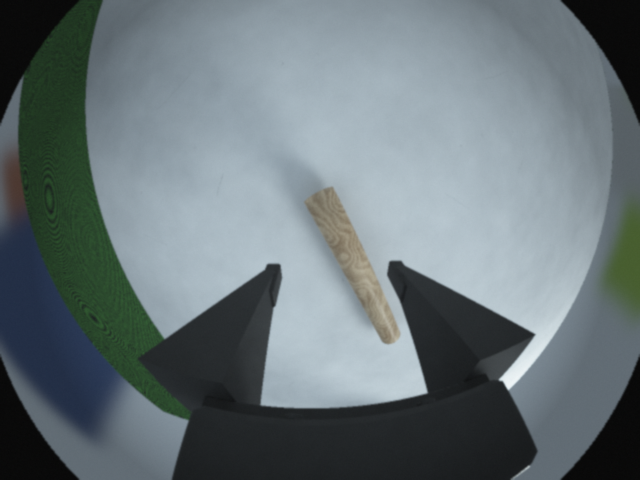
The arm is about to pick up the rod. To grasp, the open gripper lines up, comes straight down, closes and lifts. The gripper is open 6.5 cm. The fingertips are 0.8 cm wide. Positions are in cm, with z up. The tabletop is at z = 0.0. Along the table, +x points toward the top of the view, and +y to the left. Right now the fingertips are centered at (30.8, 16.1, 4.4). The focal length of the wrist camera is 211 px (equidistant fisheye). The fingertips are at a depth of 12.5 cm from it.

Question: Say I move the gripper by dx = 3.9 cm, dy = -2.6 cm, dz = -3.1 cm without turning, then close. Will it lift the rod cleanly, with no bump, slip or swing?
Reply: No

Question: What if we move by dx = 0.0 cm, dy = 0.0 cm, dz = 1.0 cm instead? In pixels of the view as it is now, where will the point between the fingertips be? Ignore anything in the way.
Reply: (337, 279)

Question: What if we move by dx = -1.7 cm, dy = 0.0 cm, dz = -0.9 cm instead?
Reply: (333, 283)
